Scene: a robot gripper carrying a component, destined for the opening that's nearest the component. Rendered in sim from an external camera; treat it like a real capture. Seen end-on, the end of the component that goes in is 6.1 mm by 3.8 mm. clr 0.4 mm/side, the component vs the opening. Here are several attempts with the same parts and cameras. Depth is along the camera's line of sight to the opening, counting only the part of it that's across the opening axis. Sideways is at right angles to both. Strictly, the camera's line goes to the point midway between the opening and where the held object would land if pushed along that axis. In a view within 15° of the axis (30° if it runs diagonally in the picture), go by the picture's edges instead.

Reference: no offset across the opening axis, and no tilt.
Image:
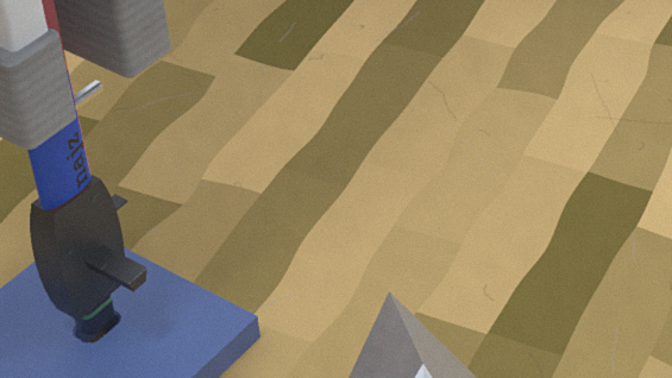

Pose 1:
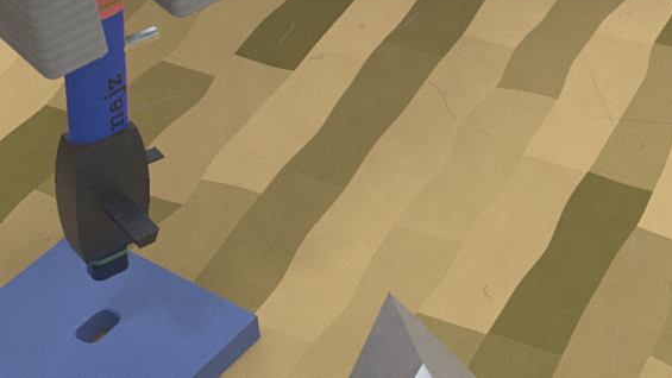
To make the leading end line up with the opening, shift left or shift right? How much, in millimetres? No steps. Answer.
3 mm left

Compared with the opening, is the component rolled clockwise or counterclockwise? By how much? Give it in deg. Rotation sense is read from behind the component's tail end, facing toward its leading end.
15° clockwise

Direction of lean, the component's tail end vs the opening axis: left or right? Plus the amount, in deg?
6° right
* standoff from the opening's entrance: 13 mm

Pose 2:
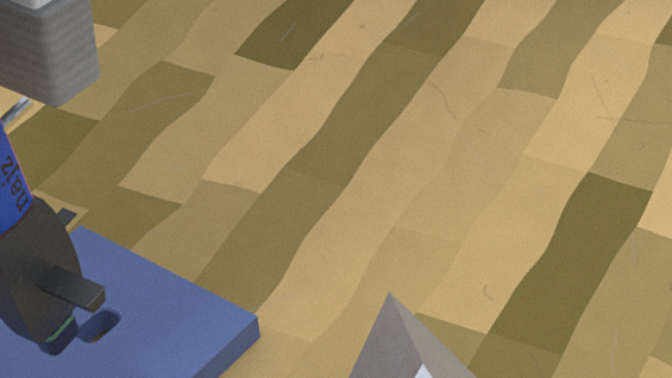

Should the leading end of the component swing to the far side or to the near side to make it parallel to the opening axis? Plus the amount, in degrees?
4° to the near side

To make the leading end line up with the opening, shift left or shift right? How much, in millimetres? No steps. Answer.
6 mm right

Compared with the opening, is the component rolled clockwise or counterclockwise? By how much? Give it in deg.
4° counterclockwise

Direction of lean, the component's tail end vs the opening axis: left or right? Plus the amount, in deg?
6° left
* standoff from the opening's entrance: 10 mm

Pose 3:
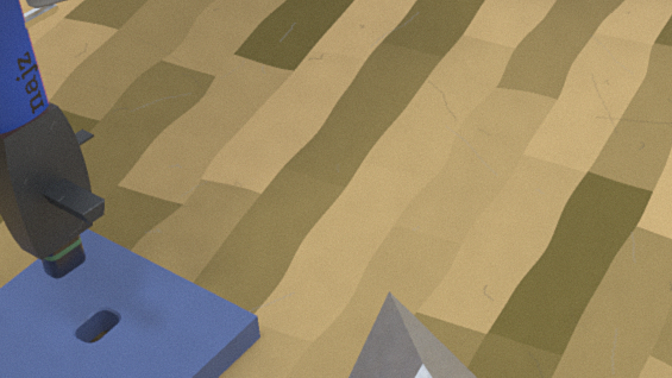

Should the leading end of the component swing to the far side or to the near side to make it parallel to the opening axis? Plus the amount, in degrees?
5° to the far side

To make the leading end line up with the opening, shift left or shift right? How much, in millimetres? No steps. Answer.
2 mm right

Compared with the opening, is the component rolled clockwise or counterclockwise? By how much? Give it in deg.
5° clockwise

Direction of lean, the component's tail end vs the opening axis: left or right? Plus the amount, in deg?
3° left
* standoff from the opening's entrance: 16 mm

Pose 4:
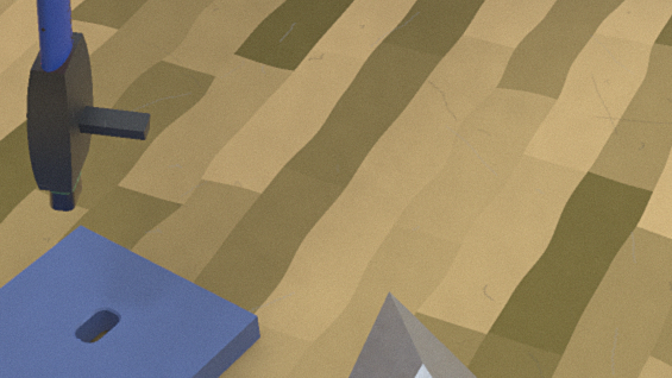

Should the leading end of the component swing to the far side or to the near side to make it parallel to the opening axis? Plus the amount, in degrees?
3° to the near side

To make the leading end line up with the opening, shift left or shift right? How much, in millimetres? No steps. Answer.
0 mm

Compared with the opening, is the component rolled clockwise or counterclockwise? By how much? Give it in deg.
31° counterclockwise

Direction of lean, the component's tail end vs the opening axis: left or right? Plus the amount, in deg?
6° right
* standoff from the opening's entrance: 27 mm

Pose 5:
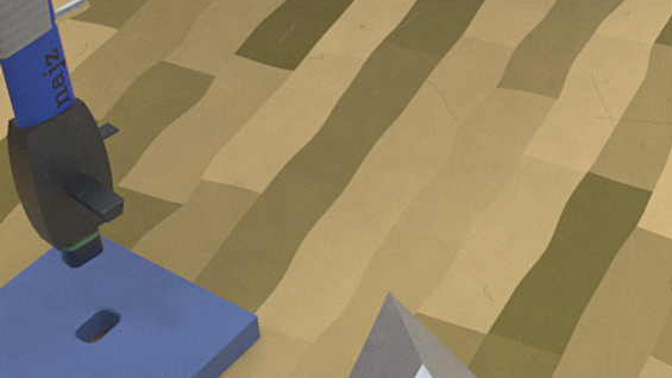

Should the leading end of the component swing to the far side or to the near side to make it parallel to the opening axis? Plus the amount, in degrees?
2° to the far side

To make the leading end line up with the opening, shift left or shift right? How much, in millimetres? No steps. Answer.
0 mm

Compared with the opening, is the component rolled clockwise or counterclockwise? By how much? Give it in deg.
9° clockwise

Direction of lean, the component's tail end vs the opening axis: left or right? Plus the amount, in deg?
1° left
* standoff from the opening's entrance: 17 mm

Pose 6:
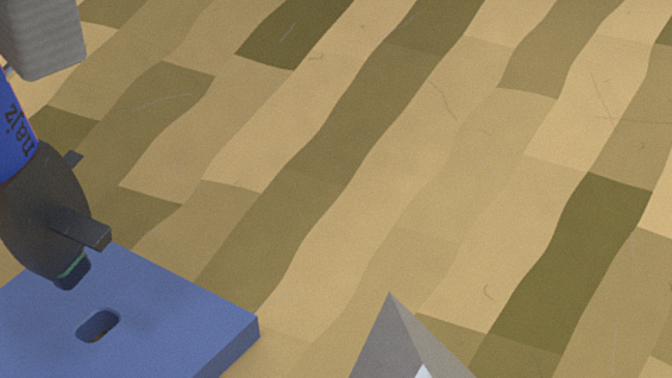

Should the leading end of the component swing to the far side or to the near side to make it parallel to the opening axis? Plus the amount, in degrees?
7° to the near side

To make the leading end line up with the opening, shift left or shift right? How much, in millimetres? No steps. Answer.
2 mm right

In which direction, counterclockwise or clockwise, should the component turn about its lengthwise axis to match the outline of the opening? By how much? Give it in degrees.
3° clockwise

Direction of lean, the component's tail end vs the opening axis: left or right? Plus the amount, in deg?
9° left
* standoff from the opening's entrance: 11 mm

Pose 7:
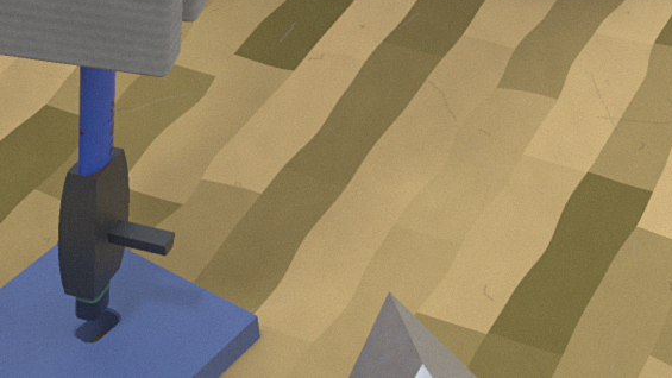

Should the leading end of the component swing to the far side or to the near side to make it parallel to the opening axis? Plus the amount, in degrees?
7° to the far side

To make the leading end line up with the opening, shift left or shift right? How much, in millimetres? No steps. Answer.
0 mm

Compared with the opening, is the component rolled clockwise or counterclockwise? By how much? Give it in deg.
21° counterclockwise

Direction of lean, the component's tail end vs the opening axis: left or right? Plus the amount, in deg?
11° right
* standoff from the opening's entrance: 3 mm
